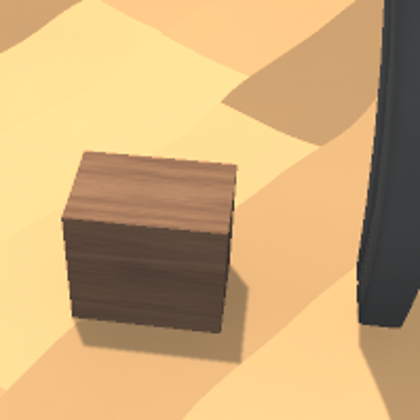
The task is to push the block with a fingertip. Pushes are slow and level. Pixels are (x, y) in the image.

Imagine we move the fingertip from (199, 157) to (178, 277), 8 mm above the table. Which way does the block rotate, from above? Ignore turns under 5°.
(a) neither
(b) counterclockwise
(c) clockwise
c
